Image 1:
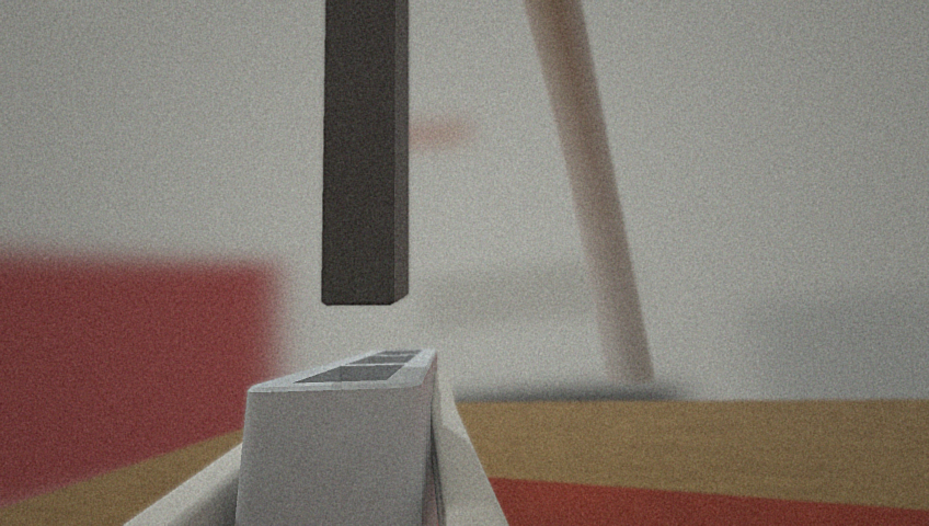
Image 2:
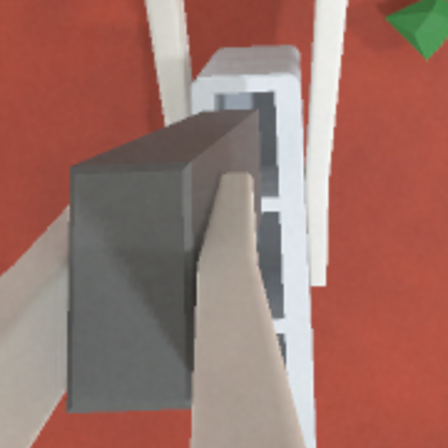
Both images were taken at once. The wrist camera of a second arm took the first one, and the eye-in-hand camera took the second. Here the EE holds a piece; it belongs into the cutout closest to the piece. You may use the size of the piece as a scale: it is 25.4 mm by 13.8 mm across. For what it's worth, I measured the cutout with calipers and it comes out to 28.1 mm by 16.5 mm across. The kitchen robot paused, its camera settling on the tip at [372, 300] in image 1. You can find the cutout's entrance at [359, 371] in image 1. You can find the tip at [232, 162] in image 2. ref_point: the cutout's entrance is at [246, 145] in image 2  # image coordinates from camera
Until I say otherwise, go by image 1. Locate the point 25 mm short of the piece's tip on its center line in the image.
[372, 191]
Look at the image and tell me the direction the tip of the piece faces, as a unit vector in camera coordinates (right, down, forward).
[0.01, 1.00, -0.05]
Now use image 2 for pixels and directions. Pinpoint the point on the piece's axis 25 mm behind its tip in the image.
[220, 176]
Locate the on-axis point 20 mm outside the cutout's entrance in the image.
[240, 167]
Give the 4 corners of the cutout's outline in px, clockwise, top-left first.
[213, 93], [275, 91], [279, 197], [217, 200]
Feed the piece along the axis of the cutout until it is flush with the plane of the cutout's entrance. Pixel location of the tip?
[237, 146]
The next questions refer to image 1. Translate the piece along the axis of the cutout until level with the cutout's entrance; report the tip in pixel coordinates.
[370, 371]
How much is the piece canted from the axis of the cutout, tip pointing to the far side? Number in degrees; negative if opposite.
+8.9
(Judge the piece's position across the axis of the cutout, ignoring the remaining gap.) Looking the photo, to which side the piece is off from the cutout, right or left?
Right
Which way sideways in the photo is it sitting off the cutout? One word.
right
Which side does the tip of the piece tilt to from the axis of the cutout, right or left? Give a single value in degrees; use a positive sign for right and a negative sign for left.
+1.2
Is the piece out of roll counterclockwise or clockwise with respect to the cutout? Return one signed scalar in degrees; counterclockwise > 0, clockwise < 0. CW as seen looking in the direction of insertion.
0.0
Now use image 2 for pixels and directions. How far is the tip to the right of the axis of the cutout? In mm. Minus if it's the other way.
-2
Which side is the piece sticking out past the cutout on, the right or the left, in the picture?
left
